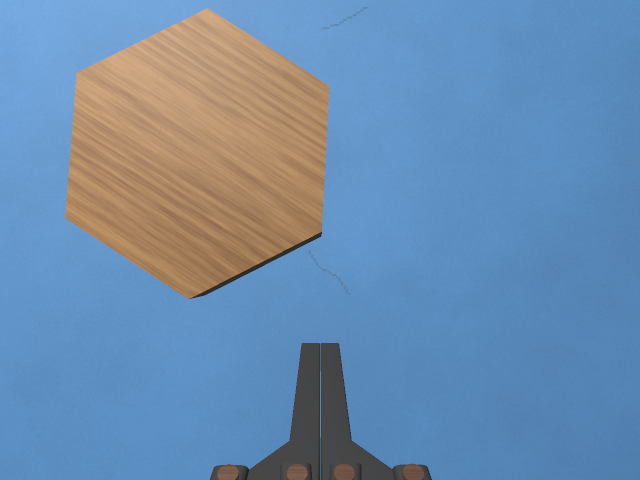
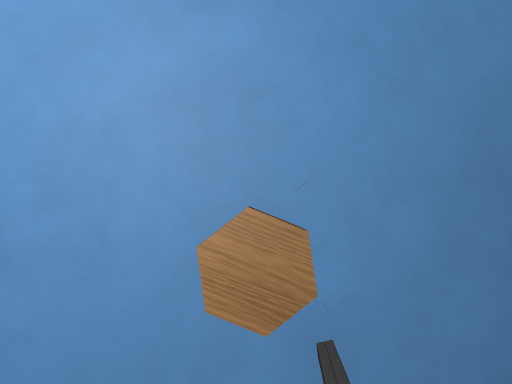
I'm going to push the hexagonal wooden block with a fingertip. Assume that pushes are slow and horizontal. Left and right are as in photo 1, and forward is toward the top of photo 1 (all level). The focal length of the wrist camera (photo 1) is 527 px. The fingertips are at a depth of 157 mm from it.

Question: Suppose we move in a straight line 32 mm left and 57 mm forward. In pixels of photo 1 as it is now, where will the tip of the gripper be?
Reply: (216, 175)

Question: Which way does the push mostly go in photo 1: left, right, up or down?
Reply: up

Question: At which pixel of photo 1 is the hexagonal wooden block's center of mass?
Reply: (206, 159)

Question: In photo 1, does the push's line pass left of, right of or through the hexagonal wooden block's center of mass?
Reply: Through it

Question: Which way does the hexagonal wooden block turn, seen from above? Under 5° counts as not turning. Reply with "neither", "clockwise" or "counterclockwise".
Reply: neither

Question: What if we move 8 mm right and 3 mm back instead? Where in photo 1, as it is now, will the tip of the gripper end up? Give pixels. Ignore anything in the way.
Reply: (347, 373)

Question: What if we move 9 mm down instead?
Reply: (320, 359)
